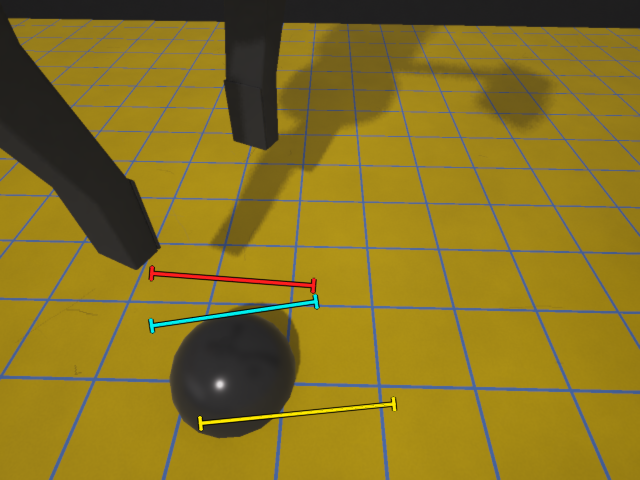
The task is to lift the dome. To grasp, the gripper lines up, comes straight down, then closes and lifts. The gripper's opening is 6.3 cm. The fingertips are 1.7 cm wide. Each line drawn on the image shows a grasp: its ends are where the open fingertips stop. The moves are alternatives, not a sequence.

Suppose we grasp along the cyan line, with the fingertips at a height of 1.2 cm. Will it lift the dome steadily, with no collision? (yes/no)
no

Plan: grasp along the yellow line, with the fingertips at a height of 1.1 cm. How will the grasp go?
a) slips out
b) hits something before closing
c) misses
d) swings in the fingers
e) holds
b

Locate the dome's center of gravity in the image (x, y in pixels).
(231, 362)
